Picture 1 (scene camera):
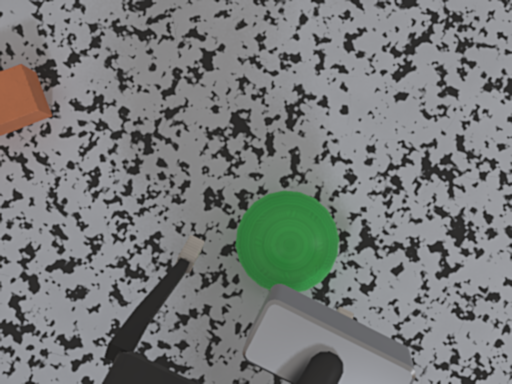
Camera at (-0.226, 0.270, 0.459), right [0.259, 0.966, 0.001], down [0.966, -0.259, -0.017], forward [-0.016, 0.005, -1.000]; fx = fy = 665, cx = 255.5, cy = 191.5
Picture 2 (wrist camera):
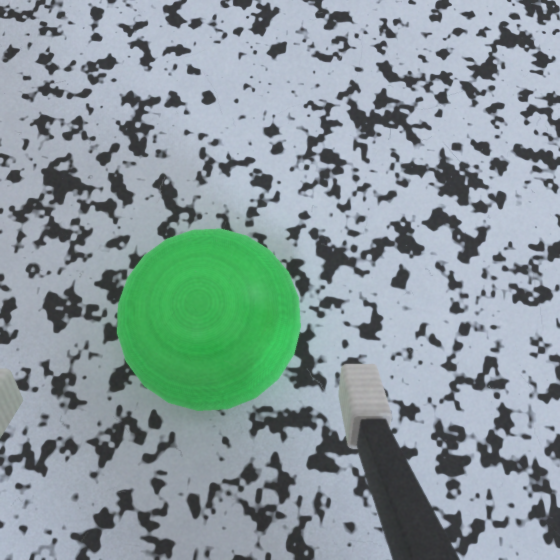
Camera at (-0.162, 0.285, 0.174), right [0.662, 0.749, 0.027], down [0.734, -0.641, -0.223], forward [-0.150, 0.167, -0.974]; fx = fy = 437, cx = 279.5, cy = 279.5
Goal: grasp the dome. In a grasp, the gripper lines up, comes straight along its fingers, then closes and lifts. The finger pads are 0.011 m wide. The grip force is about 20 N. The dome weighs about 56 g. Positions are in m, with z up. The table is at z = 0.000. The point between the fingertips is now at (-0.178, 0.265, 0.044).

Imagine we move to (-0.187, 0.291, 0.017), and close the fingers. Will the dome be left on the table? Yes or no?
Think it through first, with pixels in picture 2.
Open fingertips: (106, 314) and (361, 311)
Their height above the table: 0.017 m
Way in: clear.
The fingers overlap it by 0.023 m from their tips.
Width at the pads: 0.063 m
Once gripped, the pads press on it about 25° from head-on.
Weight: about 56 g
Center of mass: (207, 313)
The pads can hold that.
Answer: No
